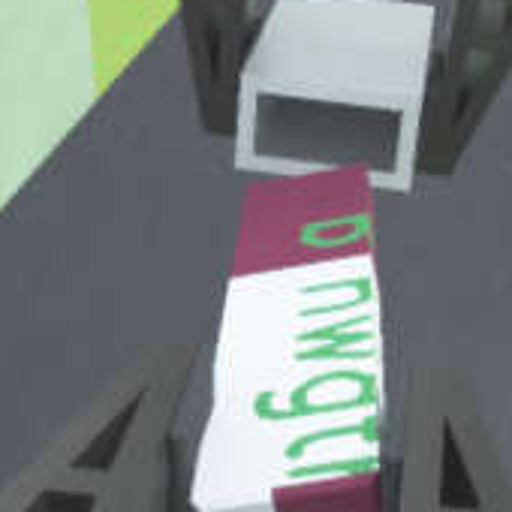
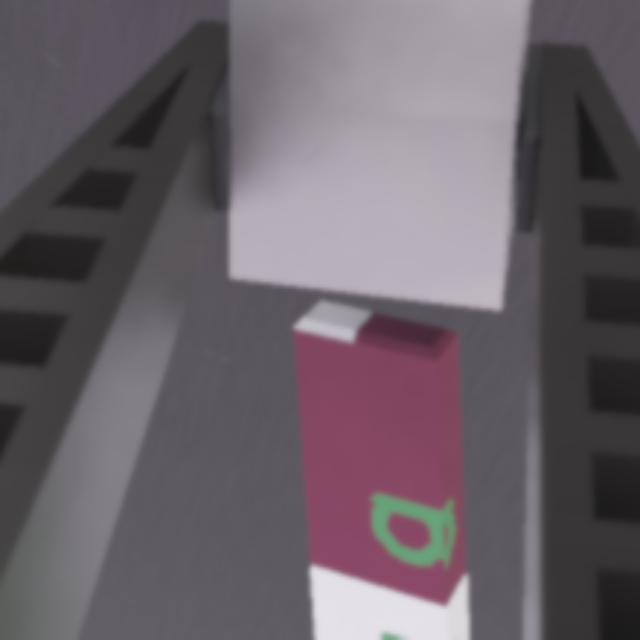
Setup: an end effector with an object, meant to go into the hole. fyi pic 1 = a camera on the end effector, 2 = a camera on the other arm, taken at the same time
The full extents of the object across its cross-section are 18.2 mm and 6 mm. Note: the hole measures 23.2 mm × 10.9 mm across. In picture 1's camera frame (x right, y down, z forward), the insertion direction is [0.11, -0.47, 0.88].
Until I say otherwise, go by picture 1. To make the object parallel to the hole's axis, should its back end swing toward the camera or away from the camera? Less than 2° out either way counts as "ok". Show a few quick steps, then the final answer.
If it were straight, the object would be seen about 25° from end-on
It's seen about 22° from end-on
Its back end leans 25 - 22 = 3° toward the camera, so its tip points away from the camera
So: Away
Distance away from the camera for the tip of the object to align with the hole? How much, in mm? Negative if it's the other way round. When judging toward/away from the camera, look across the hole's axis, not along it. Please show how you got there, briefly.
Picture 1: tip at (310, 189), hole at (326, 133)
Picture 2: tip at (374, 323), hole at (377, 251)
Let g be the gap along the axis, d the offset away from picture 1's camera, and s the offset to the right in picture 1
s ≈ 0.1 mm
In picture 1 it looks 8.8 mm out along the axis: 0.39 g + 0.92 d = 8.8
In picture 2 it looks 8.1 mm out along the axis: 0.84 g - 0.54 d - 0.01 s = 8.1
Solving: g = 12.4 mm, d = 4.3 mm
So: -4.3
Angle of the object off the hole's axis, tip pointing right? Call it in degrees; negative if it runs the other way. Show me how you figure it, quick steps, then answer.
Tip at (310, 189)
50 mm back along its center line: (300, 346)
If it were straight, that would be at (260, 362)
The difference has a component of 34.2 px right
At about 8.41 px/mm, that's 34.2 / 8.41 = 4.1 mm
Its back end leans asin(4.1 / 50) = 5° that way, so its tip points left
So: -5
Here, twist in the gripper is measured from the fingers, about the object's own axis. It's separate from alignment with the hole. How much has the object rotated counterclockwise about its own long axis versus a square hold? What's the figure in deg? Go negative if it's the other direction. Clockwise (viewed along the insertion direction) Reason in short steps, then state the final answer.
Across its tip, its midline runs from (257, 199) to (363, 179)
Square in the fingers, that would run from (256, 186) to (364, 192)
So it's rolled about 14° counterclockwise
So: 14
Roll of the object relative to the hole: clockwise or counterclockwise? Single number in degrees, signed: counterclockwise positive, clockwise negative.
17
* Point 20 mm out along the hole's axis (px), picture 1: (311, 184)
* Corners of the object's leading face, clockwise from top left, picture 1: (254, 186), (361, 167), (366, 192), (260, 211)
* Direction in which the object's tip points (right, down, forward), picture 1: [0.01, -0.43, 0.90]
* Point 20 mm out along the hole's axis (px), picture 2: (371, 402)
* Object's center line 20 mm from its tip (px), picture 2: (382, 471)
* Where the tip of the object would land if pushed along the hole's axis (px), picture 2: (378, 229)
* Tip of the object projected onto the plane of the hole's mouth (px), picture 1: (320, 157)
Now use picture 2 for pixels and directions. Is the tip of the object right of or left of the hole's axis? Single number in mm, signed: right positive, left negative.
0.0
